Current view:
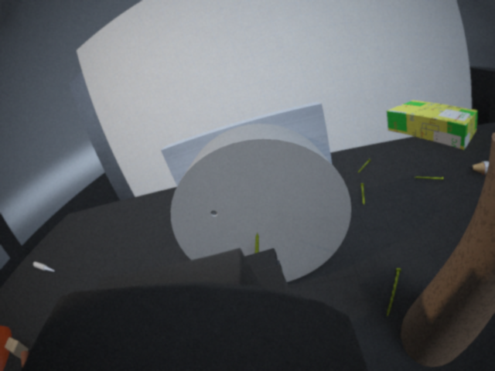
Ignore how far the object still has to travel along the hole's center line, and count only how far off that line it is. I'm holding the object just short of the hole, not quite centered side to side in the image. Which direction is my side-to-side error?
Rightward.
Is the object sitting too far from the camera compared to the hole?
Yes
